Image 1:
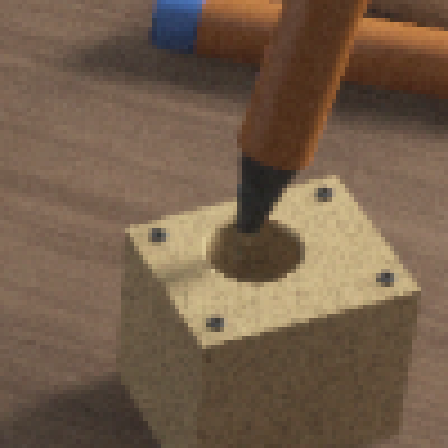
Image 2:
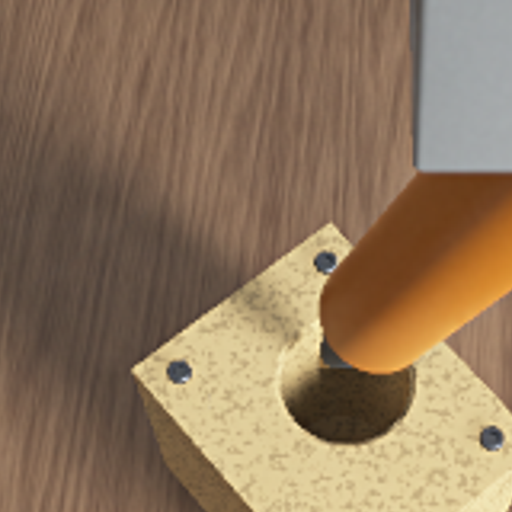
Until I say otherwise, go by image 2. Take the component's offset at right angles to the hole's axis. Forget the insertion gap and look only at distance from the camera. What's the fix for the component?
Move it toward the camera.
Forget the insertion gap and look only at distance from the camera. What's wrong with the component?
Too far from the camera.
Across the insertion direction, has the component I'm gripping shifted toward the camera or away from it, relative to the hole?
It has shifted away from the camera.
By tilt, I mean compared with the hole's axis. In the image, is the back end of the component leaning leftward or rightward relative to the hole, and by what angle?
Rightward, 16°
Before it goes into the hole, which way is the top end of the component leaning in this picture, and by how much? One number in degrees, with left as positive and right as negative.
-16°
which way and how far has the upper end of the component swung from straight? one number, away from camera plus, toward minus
-9°
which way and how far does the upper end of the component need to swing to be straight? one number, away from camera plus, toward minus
+9°
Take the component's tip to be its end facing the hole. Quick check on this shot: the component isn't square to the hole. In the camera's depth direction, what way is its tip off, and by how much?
Away from the camera, 9°
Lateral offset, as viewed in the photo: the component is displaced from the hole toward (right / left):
Left
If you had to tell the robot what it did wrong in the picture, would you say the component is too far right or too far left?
I'd say it's too far left.
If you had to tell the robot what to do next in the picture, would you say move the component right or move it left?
I'd say move it right.
